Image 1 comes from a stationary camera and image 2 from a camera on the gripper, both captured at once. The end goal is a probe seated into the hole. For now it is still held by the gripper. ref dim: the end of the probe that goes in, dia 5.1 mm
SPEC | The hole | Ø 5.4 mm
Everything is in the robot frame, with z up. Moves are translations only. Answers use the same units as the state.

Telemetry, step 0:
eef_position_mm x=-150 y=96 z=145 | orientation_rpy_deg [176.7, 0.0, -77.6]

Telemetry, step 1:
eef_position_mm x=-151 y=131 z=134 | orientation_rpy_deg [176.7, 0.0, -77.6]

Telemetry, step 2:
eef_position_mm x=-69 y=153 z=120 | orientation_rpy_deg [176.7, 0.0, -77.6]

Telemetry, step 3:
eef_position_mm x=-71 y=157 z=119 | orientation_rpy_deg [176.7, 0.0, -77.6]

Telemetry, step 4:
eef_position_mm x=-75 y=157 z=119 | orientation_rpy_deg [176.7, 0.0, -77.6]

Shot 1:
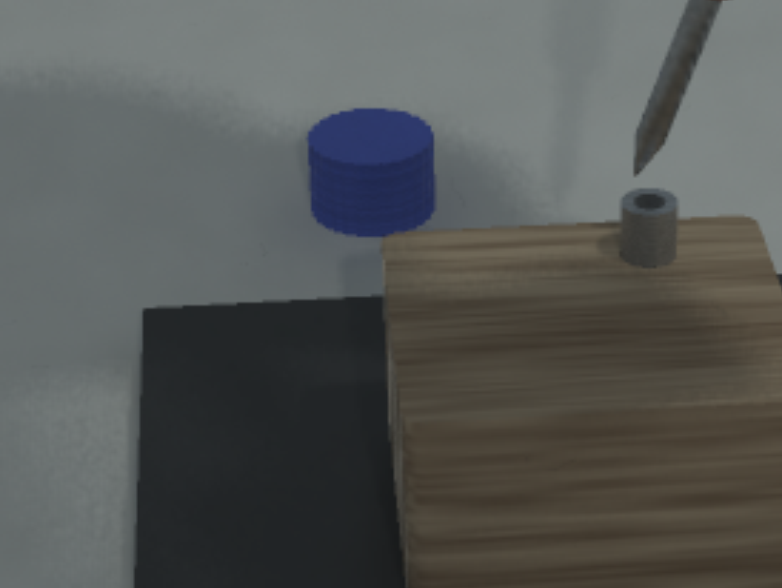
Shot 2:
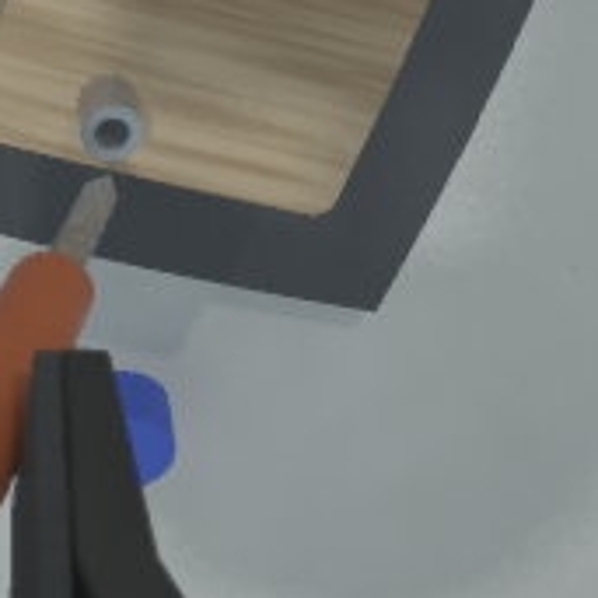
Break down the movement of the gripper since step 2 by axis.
x=-6 y=4 z=-1
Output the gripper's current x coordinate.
-75 mm
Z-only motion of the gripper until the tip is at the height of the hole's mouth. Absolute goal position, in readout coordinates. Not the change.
x=-75 y=157 z=117
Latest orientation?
[176.7, 0.0, -77.6]
